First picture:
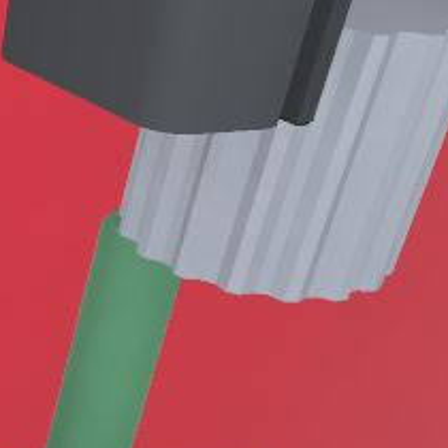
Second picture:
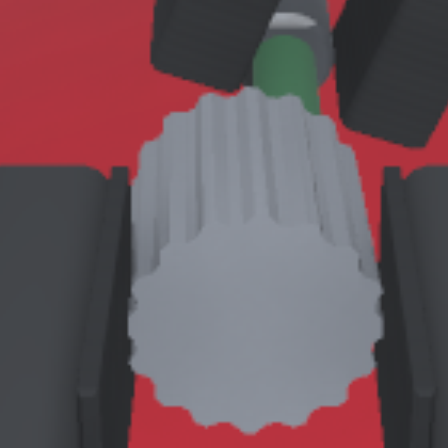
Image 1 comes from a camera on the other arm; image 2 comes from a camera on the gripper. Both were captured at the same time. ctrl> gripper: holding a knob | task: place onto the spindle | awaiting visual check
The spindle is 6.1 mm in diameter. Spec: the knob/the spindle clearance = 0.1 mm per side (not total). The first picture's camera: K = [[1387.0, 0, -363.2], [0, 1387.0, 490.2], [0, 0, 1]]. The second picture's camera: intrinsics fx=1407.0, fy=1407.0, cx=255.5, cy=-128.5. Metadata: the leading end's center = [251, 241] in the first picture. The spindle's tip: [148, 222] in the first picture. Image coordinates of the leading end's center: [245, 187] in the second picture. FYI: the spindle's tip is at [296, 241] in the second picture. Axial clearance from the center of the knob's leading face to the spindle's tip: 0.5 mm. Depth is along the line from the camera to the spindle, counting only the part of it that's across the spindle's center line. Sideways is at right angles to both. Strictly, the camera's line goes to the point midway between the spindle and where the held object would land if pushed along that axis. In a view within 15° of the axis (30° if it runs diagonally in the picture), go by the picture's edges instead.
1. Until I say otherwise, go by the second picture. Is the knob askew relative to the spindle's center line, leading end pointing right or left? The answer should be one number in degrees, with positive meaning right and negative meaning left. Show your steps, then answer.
Leading end at [245, 187]
10 mm back along its center line: [251, 267]
If it were straight, that would be at [247, 270]
The difference has a component of 4.0 px right
At about 14.27 px/mm, that's 4.0 / 14.27 = 0.3 mm
Its tail end leans asin(0.3 / 10) = 2° that way, so its leading end points left
=> -2
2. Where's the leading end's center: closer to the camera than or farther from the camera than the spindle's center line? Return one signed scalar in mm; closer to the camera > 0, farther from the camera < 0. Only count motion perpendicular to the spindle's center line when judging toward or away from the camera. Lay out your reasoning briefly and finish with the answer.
The second picture: leading end at [245, 187], spindle at [296, 241]
The first picture: leading end at [251, 241], spindle at [148, 222]
Let g be the gap along the axis, d the offset away from the second picture's camera, and s the offset to the right in the second picture
s ≈ -3.7 mm
In the second picture it looks -4.3 mm out along the axis: 0.6 g + 0.8 d + 0.02 s = -4.3
In the first picture it looks 0.0 mm out along the axis: 0.94 g + 0.24 d - 0.25 s = 0.0
Solving: g = 0.5 mm, d = -5.6 mm
=> 5.6
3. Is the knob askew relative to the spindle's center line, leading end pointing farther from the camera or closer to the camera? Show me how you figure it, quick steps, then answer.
If it were straight, the knob would be seen about 35° from end-on
It's seen about 33° from end-on
Its tail end leans 35 - 33 = 2° closer to the camera, so its leading end points farther from the camera
=> Farther
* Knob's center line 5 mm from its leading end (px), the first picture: [273, 170]
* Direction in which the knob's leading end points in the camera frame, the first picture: [-0.03, 0.81, 0.58]
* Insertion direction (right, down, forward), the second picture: [-0.02, -0.38, 0.93]
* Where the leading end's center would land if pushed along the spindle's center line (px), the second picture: [245, 183]
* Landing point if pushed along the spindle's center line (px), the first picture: [249, 247]
